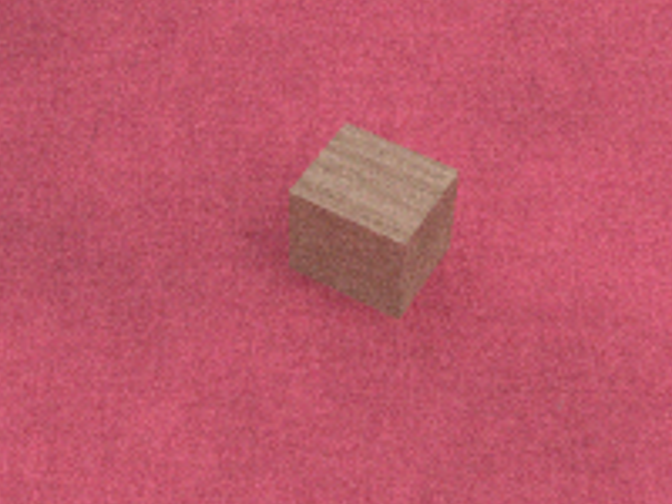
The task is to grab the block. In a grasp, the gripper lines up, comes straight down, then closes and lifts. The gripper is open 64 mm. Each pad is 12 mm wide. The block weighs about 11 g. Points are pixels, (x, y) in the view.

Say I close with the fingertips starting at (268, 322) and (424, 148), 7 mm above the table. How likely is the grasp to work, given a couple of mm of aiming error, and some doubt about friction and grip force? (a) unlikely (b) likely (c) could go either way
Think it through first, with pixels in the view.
Way in: clear.
The fingers overlap it by 19 mm from their tips.
Width at the pads: 25 mm
Once gripped, the pads press on it head-on.
Weight: about 11 g
Center of mass: (371, 220), 5 mm horizontally from the middle of where it's gripped
The pads can hold that.
Answer: b
